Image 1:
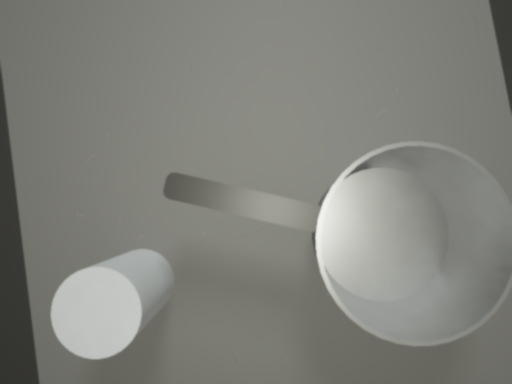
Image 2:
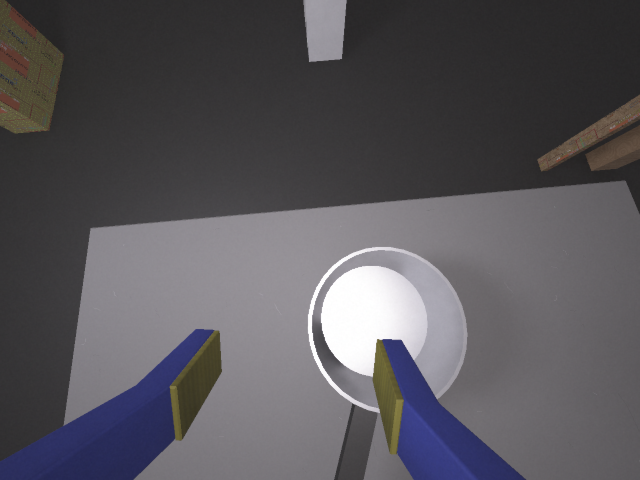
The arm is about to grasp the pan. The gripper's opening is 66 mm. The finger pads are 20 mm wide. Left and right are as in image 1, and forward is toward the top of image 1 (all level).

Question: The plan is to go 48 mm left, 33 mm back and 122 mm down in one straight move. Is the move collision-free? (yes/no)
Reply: yes
